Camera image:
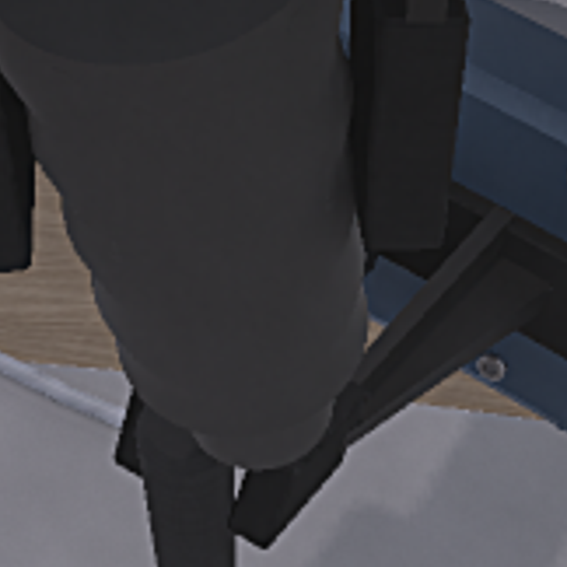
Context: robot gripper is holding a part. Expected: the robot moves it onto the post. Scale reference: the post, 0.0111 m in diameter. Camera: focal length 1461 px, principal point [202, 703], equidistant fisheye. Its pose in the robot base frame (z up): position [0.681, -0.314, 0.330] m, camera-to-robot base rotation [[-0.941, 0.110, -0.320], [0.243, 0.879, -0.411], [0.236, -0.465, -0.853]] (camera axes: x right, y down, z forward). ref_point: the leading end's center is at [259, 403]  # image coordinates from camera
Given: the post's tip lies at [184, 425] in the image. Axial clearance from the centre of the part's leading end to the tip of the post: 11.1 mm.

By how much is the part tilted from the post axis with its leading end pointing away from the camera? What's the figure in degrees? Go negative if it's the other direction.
0.1
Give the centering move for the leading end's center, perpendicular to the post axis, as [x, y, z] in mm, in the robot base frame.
[7.2, -4.6, -1.5]
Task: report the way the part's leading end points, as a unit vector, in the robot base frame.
[-0.41, -0.16, -0.90]
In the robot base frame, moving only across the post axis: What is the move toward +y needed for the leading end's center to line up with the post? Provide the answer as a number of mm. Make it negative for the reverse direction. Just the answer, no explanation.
-5
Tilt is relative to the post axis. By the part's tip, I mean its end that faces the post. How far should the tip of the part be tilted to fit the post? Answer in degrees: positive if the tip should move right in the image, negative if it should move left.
-6.1°
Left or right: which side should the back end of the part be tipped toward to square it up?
Right
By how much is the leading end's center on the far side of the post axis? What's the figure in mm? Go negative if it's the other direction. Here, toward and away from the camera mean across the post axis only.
-3
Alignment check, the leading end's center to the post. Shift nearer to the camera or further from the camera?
further
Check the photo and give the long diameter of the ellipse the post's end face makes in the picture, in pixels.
73 px
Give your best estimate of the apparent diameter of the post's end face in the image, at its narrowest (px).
65 px
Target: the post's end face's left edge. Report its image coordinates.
[147, 426]
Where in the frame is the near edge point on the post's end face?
[185, 458]
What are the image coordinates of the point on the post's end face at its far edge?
[183, 393]
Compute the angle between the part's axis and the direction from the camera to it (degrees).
26.1°
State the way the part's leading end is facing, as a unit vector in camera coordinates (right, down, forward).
[0.13, 0.24, 0.96]
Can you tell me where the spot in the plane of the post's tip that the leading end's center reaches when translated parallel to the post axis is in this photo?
[258, 447]
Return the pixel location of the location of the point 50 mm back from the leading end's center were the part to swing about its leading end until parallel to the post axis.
[266, 109]
